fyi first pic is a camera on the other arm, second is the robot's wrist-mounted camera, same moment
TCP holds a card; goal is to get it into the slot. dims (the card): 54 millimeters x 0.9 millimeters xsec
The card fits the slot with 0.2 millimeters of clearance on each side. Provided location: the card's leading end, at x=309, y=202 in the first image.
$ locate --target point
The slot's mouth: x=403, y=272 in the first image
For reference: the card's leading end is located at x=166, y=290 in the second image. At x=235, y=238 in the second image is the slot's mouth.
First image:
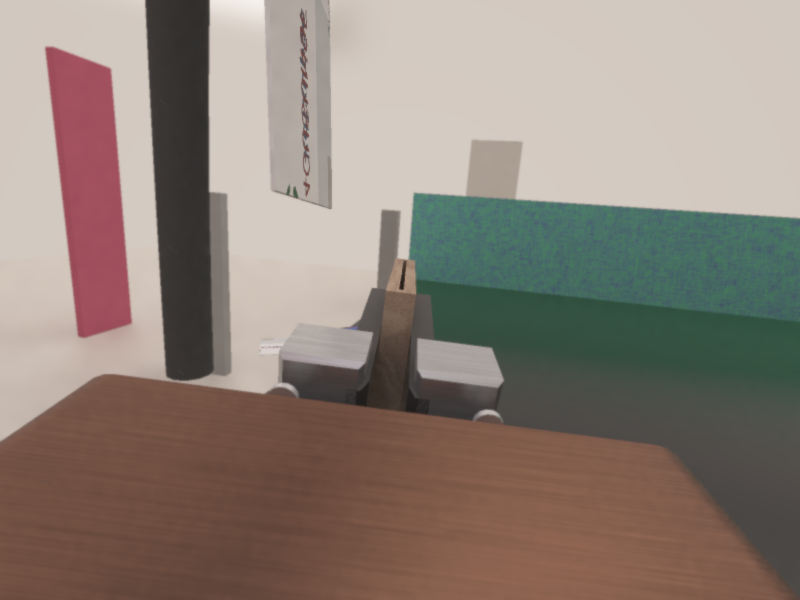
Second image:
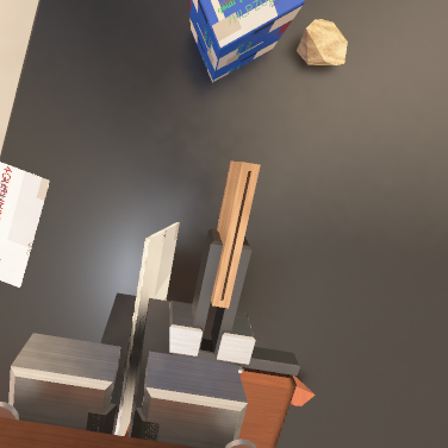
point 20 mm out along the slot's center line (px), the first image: x=412, y=206
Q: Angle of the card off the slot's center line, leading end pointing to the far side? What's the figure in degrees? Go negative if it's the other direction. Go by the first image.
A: -5
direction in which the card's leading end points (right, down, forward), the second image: [0.14, -0.24, 0.96]
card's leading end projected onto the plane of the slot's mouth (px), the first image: x=304, y=272
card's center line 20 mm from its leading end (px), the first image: x=307, y=116
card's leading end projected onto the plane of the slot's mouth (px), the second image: x=166, y=280
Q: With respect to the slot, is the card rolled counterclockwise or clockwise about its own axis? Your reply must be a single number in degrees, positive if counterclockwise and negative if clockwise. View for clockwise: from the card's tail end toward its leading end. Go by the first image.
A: 0
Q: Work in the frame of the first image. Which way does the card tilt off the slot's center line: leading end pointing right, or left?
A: right
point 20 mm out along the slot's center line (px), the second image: x=242, y=247
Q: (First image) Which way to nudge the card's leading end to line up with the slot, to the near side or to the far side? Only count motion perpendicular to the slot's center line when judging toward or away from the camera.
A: far side
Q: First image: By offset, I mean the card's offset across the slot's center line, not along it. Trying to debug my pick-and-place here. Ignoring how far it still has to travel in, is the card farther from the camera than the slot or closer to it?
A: Closer
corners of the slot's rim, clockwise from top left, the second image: x=247, y=173, x=250, y=174, x=223, y=298, x=221, y=298
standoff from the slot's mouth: 18 mm
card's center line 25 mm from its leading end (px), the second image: x=159, y=303
